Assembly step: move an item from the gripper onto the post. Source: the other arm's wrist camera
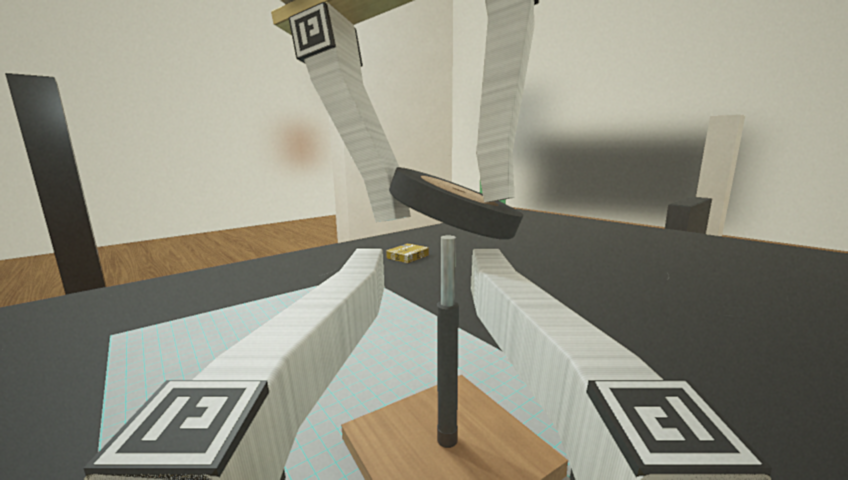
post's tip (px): [448, 237]
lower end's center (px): [451, 213]
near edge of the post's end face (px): [448, 239]
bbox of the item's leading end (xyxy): [388, 189, 513, 240]
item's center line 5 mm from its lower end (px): [455, 200]
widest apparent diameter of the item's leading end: 133 px
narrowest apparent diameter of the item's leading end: 22 px
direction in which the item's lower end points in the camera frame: [-0.34, 0.91, 0.25]
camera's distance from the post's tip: 15.2 cm
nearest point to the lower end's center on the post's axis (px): [448, 210]
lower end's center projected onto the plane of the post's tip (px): [451, 241]
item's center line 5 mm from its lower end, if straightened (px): [451, 200]

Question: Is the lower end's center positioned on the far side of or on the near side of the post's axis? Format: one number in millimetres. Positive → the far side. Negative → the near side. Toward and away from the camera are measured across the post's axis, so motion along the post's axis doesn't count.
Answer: -7.2

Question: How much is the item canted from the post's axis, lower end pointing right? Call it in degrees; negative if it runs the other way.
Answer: -20

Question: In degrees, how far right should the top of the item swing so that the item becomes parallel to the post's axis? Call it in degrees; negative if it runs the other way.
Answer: -20

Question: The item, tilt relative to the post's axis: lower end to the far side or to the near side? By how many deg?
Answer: 0°

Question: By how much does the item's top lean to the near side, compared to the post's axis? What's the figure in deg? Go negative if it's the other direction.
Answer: 0
